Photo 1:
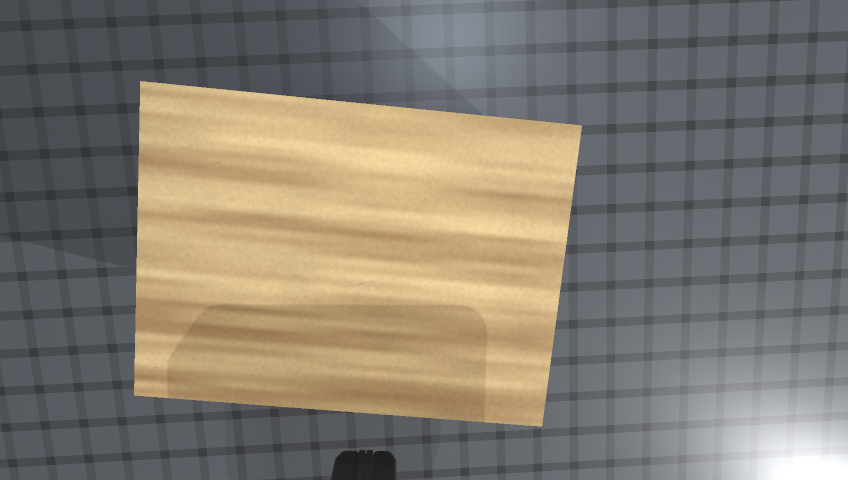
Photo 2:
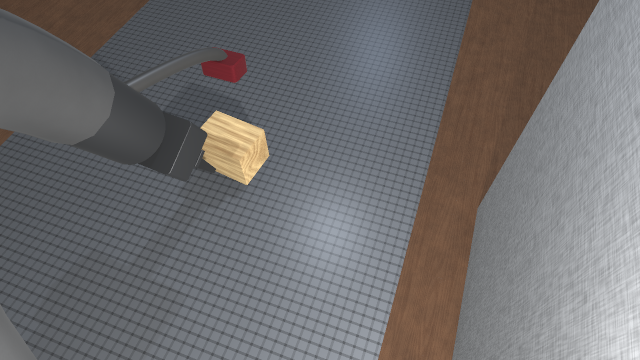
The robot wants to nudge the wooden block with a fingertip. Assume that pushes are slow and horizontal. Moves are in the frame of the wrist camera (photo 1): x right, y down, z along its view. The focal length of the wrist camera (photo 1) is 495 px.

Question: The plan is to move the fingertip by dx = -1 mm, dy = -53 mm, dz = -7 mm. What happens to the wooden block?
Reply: It slides along with almost no turn.
